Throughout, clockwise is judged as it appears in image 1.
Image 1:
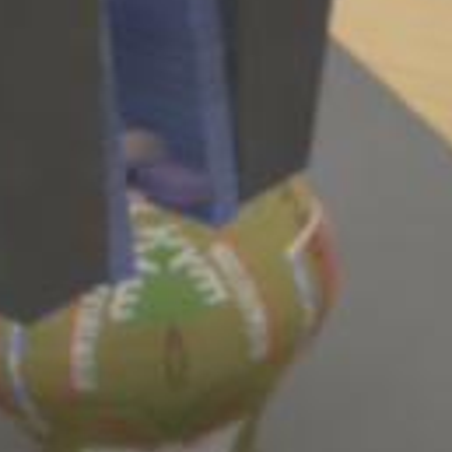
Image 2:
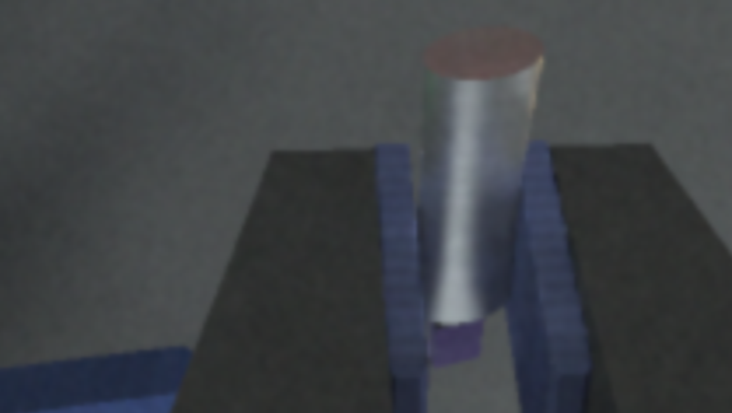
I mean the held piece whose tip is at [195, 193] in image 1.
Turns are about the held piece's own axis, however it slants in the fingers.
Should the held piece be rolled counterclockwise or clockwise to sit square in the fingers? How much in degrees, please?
17° counterclockwise
